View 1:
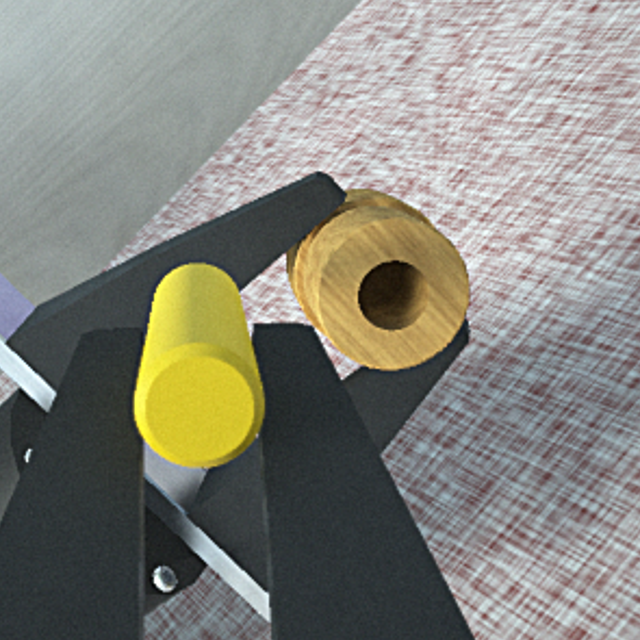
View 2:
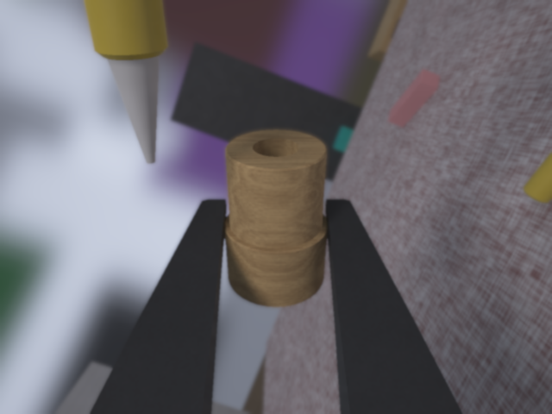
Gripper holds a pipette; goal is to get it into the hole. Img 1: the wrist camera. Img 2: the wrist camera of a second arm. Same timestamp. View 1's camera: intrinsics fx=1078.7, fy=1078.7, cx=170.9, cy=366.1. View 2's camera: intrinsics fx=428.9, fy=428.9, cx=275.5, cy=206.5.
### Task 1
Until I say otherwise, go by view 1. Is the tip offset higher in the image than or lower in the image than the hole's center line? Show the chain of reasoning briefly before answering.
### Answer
Tip at (196, 281), hole at (393, 295)
Gap along the axis ≈ 5.3 mm
Pushed straight in, it lands at (196, 275)
Its miss has a component of 19.4 px toward the top of the picture
Scale that way ≈ 6.3 px/mm
Offset = 19.4 / 6.3 = 3.1 mm
Answer: Higher
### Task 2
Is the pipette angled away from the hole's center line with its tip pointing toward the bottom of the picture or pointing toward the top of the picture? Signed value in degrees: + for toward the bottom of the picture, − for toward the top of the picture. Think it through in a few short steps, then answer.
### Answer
Tip at (196, 281)
50 mm back along its center line: (198, 358)
If it were straight, that would be at (199, 358)
The difference has a component of 0.1 px toward the bottom of the picture
At about 9.08 px/mm, that's 0.1 / 9.08 = 0.0 mm
Its rear end leans asin(0.0 / 50) = 0° that way
Answer: 0
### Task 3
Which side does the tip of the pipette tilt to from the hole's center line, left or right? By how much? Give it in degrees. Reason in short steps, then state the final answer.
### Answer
Tip at (196, 281)
50 mm back along its center line: (198, 358)
If it were straight, that would be at (199, 358)
The difference has a component of 0.9 px left
At about 9.34 px/mm, that's 0.9 / 9.34 = 0.1 mm
Its rear end leans asin(0.1 / 50) = 0° that way
Answer: 0 deg
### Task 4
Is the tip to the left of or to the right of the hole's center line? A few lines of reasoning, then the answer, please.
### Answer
Tip at (196, 281), hole at (393, 295)
Gap along the axis ≈ 5.3 mm
Pushed straight in, it lands at (196, 275)
Its miss has a component of 197.1 px left
Scale that way ≈ 6.39 px/mm
Offset = 197.1 / 6.39 = 30.8 mm
Answer: Left
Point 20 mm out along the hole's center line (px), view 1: (419, 321)
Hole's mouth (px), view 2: (275, 147)
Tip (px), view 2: (150, 162)
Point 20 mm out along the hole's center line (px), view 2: (275, 59)
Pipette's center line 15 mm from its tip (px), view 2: (137, 83)
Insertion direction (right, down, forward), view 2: [0.00, 0.86, 0.51]
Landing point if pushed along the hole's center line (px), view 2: (154, 186)
